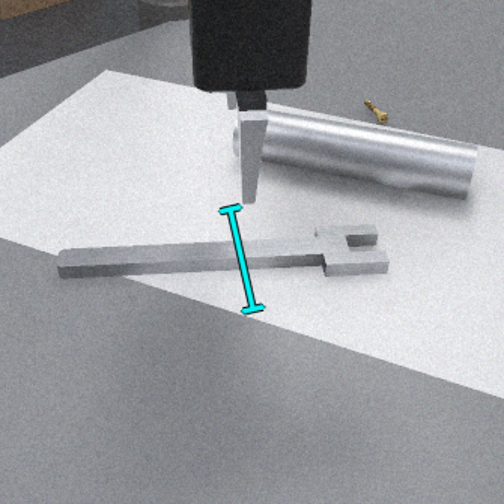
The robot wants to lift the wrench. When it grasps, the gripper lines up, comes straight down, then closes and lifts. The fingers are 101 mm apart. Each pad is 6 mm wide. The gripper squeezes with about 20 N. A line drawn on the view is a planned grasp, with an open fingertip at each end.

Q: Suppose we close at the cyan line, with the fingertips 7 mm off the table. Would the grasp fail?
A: No.
